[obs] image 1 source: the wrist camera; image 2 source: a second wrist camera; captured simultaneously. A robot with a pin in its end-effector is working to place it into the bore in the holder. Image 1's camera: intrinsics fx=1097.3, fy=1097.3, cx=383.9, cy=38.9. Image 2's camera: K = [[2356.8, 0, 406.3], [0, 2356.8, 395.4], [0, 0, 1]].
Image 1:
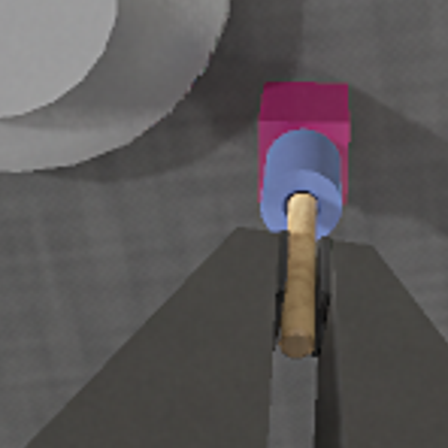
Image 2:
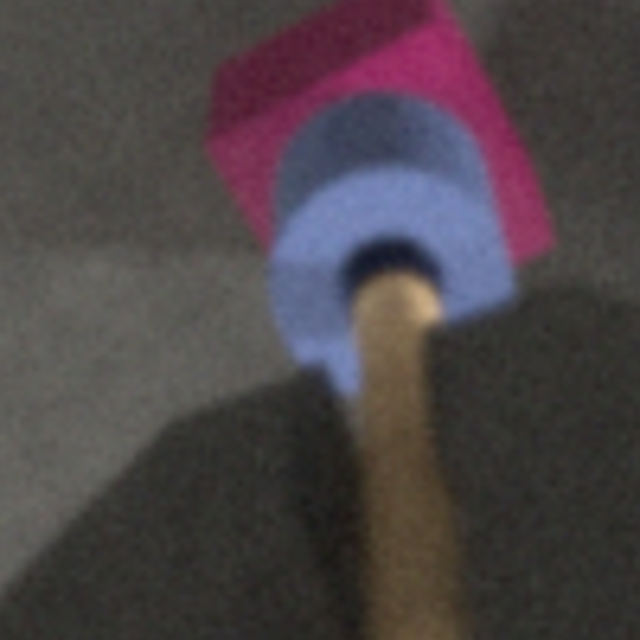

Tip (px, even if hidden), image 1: [303, 204]
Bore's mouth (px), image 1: [301, 207]
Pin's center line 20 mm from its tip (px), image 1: [299, 273]
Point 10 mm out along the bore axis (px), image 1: [299, 239]
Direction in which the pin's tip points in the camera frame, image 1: [-0.05, -0.32, 0.95]
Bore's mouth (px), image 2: [390, 285]
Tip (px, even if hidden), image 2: [396, 311]
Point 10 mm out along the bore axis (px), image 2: [398, 356]
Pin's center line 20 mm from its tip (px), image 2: [413, 471]
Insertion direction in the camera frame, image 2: [-0.04, -0.37, 0.93]
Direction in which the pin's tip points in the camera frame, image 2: [-0.04, -0.37, 0.93]
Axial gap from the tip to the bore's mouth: 1 mm
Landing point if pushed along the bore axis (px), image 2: [395, 304]
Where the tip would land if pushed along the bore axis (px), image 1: [303, 201]
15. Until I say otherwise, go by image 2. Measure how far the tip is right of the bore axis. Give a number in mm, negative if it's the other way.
0
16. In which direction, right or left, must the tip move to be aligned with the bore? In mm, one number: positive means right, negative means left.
0
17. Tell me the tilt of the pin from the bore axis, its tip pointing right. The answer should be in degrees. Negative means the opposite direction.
0
